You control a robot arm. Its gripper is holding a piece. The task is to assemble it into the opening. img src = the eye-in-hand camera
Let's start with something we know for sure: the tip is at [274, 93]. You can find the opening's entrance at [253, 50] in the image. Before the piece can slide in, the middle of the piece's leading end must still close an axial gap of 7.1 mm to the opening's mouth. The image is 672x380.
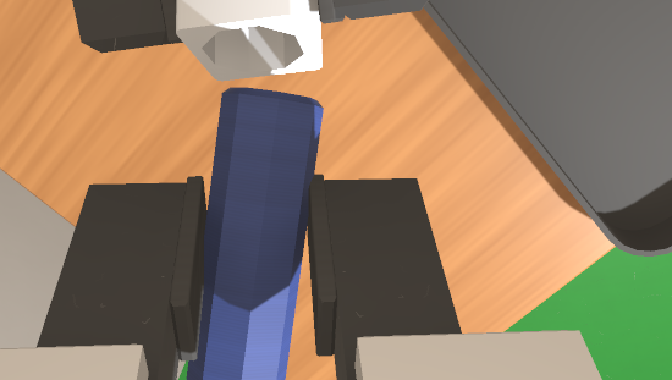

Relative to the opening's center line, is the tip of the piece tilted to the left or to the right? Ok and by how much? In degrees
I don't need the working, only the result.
Right, 9°

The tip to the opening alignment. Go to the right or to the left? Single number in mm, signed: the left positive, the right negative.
2.9

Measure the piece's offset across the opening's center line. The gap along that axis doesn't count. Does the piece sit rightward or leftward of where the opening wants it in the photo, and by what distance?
Rightward, 2.9 mm

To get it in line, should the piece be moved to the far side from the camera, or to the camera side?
To the far side from the camera, 0.7 mm.

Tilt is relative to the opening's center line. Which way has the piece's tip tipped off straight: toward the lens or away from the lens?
Toward the lens, by 20°.

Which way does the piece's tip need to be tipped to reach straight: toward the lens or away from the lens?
Away from the lens, by 20°.

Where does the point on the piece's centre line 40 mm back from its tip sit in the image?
[238, 361]

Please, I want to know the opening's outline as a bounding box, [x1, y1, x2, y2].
[203, 26, 302, 72]

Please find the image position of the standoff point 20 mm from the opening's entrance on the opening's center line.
[255, 181]

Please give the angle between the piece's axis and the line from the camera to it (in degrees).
86°

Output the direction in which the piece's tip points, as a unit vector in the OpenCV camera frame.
[0.14, -0.98, -0.10]

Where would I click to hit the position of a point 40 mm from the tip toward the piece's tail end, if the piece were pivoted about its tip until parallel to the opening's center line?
[280, 379]

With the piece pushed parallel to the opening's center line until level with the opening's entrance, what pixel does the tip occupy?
[273, 48]

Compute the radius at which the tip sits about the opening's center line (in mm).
3.0 mm
